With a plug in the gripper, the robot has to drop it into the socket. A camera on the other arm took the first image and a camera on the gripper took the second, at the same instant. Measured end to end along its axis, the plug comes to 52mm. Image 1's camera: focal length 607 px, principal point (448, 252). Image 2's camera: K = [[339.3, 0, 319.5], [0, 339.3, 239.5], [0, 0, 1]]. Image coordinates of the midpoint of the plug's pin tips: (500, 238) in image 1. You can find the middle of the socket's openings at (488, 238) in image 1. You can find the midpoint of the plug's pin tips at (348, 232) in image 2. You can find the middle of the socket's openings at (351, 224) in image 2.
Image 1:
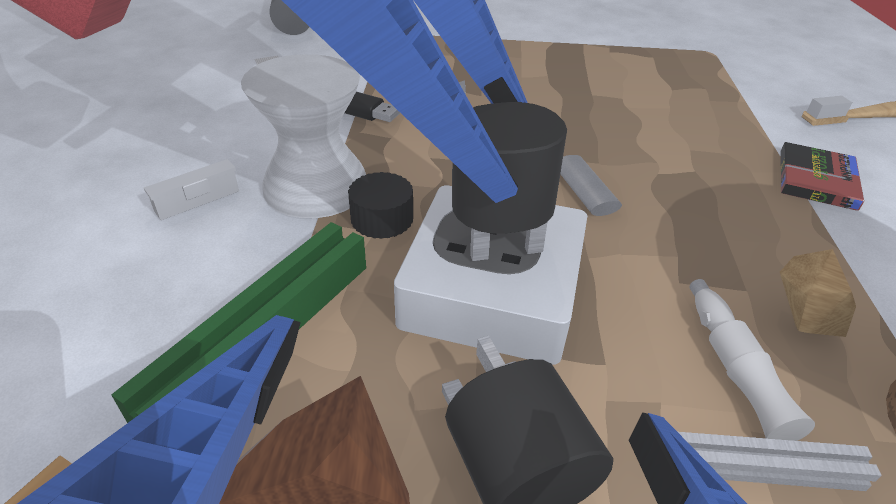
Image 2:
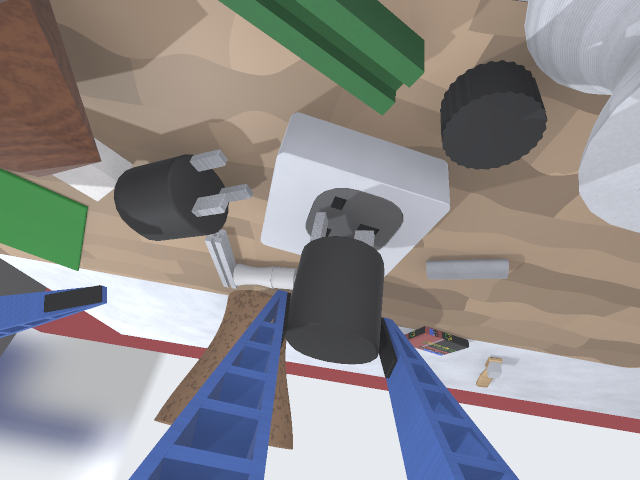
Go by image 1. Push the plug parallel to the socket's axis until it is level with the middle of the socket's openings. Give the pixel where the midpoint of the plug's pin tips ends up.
(500, 240)

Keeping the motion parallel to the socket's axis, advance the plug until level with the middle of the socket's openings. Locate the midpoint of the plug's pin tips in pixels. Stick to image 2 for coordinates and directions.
(348, 230)

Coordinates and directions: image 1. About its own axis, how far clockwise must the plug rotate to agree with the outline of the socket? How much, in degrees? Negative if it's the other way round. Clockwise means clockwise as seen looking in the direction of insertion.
26

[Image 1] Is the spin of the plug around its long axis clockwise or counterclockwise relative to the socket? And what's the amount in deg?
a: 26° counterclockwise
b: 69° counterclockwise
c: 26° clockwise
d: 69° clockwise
a

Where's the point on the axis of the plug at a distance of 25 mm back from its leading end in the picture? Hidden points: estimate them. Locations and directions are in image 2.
(340, 281)

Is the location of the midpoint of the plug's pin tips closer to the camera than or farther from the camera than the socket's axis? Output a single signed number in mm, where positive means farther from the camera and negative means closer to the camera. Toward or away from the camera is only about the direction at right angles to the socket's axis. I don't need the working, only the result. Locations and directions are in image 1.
-0.6

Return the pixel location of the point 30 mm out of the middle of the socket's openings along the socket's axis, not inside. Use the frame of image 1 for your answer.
(494, 176)

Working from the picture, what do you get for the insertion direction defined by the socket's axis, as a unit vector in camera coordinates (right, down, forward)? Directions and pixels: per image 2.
[0.17, -0.82, 0.55]

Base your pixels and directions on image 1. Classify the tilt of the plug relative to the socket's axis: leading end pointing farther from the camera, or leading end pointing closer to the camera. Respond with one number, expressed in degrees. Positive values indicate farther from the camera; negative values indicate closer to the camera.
0

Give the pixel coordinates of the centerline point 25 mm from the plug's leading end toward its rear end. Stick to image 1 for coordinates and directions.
(504, 187)
